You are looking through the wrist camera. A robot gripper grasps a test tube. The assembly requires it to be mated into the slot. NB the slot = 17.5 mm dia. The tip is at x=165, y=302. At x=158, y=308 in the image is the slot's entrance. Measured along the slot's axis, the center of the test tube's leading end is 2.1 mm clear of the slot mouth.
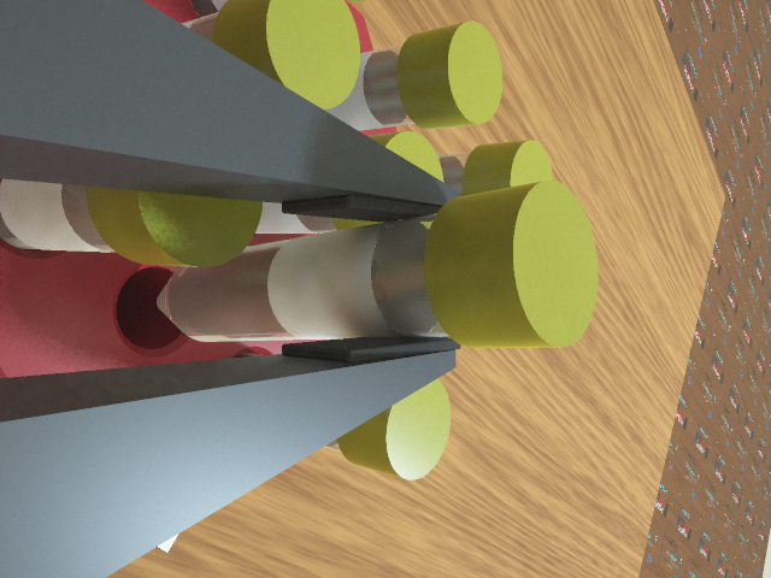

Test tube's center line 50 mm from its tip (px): x=329, y=285
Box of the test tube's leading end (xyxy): [156, 291, 174, 312]
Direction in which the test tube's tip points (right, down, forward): [-0.73, 0.06, 0.68]
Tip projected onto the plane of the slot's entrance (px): x=160, y=301

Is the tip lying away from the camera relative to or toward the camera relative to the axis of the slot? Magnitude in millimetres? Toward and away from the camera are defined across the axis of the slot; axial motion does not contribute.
Away, 0.1 mm

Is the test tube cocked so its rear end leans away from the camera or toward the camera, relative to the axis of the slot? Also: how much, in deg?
Toward, 3 degrees

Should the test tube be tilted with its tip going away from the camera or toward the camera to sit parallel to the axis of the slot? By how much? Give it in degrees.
Toward, 3 degrees

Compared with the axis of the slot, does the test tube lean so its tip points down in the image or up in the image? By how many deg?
Down, 6 degrees

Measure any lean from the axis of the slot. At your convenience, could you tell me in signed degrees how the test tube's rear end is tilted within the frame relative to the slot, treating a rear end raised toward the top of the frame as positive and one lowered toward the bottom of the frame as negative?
+6°
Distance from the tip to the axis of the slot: 1.5 mm
